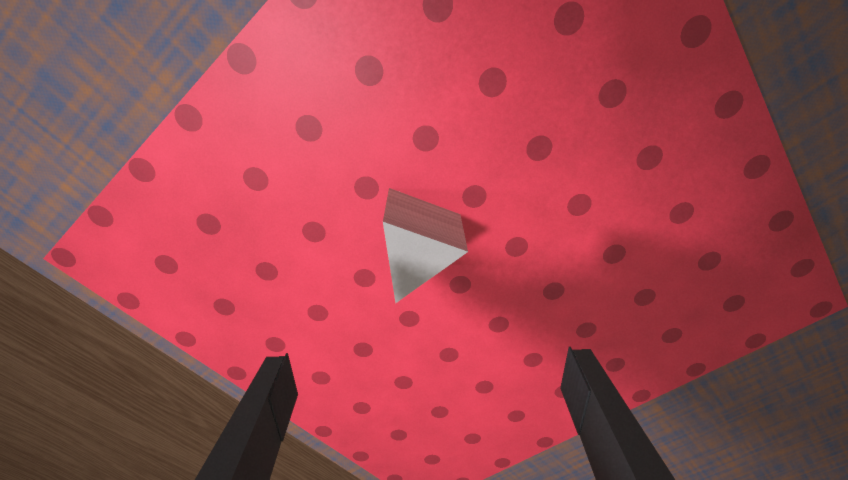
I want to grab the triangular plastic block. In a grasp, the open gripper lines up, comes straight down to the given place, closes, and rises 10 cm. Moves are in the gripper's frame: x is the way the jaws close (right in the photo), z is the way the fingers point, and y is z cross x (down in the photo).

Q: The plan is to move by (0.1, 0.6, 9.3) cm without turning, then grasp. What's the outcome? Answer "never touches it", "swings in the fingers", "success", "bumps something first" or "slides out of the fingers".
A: success

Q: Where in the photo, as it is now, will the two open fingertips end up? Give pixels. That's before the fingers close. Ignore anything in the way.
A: (348, 239) and (506, 235)

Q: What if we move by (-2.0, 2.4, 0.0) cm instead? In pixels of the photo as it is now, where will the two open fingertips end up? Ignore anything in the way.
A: (244, 429) and (489, 424)

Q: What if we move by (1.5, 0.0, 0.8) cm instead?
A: (350, 353) and (606, 347)

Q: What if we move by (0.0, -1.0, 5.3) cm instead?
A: (325, 252) and (525, 247)

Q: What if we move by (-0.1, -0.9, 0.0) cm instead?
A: (283, 351) and (564, 344)

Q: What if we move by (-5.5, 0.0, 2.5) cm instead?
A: (154, 322) and (382, 316)

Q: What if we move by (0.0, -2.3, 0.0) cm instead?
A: (277, 311) and (576, 304)

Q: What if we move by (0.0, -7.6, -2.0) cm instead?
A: (173, 130) and (673, 117)
